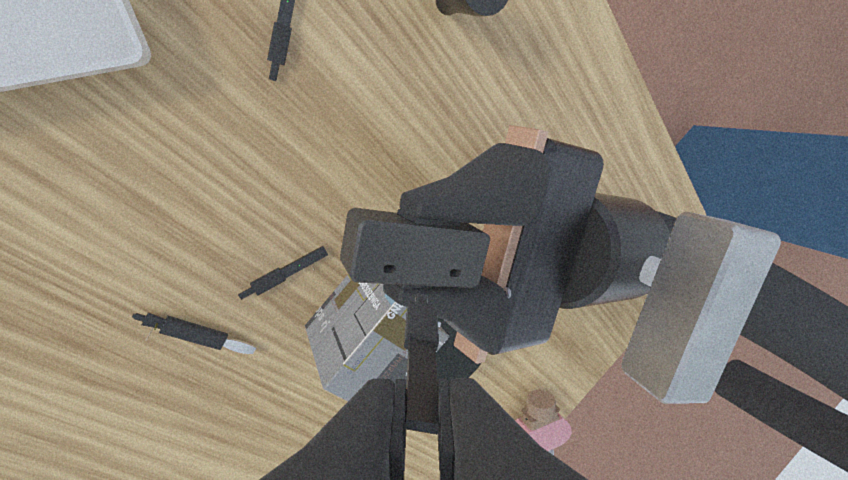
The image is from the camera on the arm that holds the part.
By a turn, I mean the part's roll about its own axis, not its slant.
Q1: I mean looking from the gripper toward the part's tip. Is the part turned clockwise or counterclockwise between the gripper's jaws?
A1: Clockwise
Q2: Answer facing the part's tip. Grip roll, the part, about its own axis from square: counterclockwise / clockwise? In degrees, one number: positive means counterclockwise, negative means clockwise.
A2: 12
